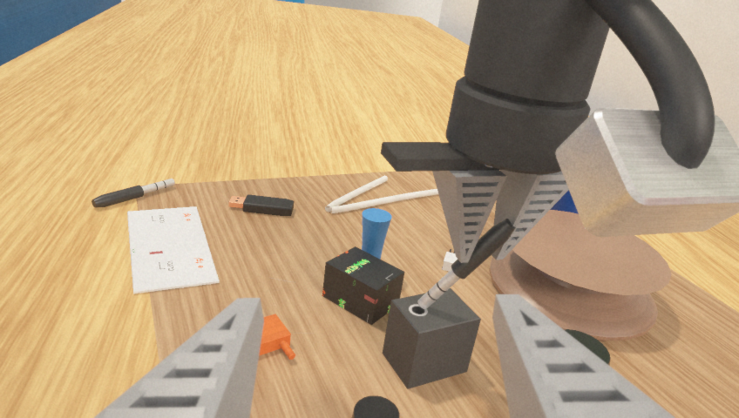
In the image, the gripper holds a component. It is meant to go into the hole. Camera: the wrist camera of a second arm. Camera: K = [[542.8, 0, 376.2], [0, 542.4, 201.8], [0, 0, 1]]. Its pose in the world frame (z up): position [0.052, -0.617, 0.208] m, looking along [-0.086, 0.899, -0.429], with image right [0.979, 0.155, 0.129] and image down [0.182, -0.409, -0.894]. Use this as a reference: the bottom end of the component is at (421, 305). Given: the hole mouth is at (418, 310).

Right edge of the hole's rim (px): (424, 311)
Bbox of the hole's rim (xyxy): [411, 306, 424, 314]
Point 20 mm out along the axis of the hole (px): (424, 278)
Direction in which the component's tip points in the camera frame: [-0.59, 0.66, 0.47]
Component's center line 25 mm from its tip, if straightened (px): (429, 265)
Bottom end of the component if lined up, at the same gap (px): (418, 308)
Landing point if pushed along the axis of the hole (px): (421, 307)
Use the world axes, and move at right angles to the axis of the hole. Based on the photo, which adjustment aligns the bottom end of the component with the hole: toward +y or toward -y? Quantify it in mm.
3 mm -y
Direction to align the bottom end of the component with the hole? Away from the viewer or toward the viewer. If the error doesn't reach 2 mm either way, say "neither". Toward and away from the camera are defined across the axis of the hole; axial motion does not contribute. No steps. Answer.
Toward
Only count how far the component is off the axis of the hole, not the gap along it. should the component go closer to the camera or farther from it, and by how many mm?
closer to the camera, 3 mm
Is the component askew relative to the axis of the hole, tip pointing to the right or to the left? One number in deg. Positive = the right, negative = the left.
-29.7
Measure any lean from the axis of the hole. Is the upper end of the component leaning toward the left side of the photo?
No
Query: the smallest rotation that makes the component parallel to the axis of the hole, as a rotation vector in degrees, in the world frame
[-4, -30, 0]
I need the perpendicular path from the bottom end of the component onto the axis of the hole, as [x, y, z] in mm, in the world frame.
[-1.2, -3.1, 0.0]
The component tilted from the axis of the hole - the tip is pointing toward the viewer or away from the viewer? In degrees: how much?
2.9° away
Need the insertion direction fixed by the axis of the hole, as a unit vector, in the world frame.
[0.00, 0.00, -1.00]
